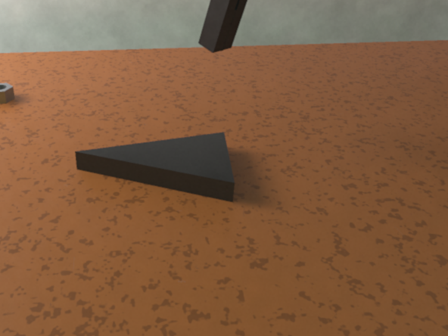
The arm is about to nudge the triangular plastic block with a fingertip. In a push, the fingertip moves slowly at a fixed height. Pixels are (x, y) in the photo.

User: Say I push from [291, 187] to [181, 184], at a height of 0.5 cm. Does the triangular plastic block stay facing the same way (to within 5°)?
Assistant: No.
